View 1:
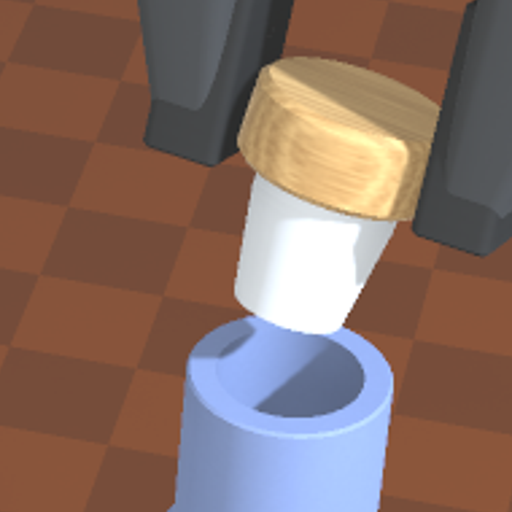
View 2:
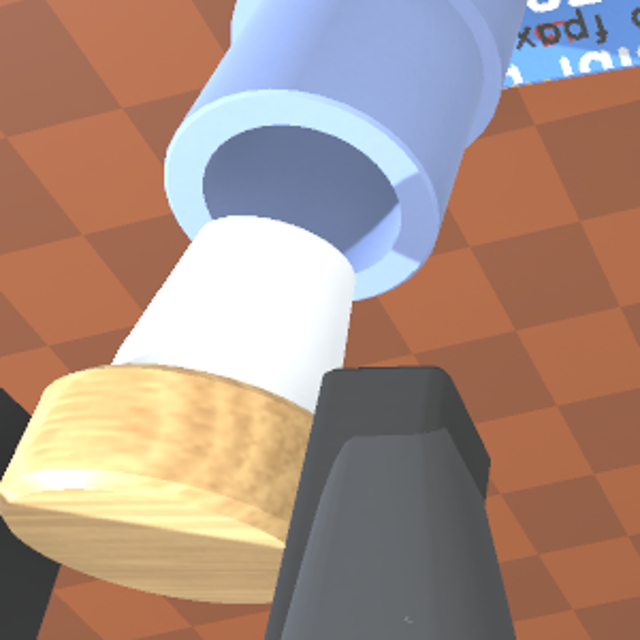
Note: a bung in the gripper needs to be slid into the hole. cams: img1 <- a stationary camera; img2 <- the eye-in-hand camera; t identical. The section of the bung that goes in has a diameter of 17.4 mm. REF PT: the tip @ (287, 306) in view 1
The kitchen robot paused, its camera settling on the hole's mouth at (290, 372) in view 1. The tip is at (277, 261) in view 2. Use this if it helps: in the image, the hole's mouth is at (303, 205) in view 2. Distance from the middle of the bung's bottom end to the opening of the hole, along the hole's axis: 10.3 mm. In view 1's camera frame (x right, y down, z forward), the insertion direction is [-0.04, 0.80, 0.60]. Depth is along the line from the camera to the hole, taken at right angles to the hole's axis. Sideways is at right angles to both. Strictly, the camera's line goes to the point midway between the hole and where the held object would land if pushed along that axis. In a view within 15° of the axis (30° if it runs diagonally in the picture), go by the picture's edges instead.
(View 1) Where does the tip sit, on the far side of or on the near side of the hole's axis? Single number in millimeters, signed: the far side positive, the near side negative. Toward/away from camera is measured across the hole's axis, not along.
-0.8

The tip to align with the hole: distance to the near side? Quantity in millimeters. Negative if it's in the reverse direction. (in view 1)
-0.8

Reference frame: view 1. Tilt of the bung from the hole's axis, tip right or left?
left

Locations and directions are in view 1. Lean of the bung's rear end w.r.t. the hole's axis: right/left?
right

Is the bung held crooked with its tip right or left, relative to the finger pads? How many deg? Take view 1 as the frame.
left, 6°

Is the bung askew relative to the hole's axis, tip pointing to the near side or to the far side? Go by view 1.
near side

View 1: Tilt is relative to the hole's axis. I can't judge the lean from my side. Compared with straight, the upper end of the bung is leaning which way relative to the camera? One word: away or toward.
away
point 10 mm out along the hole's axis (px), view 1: (297, 305)
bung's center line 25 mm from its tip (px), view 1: (354, 118)
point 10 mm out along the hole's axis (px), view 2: (273, 269)
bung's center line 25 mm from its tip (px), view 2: (176, 521)
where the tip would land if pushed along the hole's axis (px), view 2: (308, 195)
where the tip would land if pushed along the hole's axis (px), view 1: (280, 375)

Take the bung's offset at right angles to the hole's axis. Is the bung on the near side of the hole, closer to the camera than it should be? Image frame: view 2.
Yes

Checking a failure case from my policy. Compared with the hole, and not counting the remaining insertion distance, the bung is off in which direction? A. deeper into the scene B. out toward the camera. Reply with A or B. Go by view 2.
B
